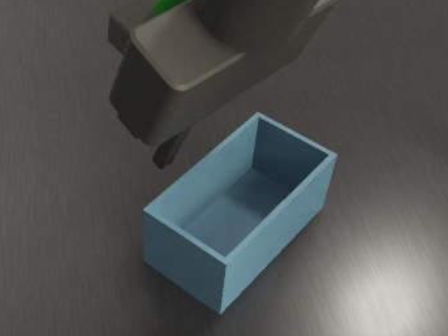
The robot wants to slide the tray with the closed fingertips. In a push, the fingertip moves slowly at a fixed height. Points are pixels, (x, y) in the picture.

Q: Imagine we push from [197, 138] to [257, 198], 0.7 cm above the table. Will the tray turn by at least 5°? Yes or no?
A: Yes
